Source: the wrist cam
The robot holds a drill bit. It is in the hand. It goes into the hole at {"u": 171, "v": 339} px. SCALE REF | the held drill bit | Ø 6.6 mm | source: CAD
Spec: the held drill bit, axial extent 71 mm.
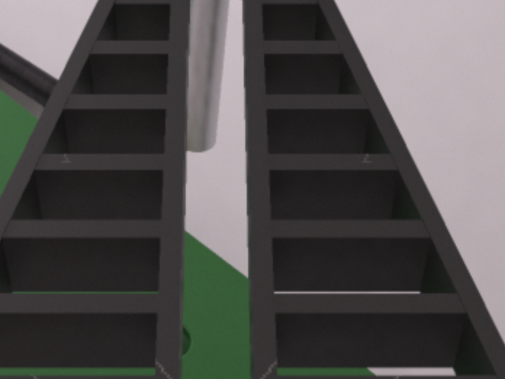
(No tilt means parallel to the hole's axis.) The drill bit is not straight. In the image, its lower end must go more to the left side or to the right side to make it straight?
left
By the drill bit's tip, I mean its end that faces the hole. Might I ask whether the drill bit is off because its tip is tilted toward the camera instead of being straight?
Yes
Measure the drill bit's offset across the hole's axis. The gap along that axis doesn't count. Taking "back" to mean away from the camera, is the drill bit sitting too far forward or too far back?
too far back
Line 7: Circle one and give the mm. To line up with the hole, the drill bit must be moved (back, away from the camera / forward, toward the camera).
Forward, toward the camera, 11 mm
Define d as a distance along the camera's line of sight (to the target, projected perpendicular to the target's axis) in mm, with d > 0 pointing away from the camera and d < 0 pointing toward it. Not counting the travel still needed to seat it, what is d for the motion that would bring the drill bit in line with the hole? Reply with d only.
-11
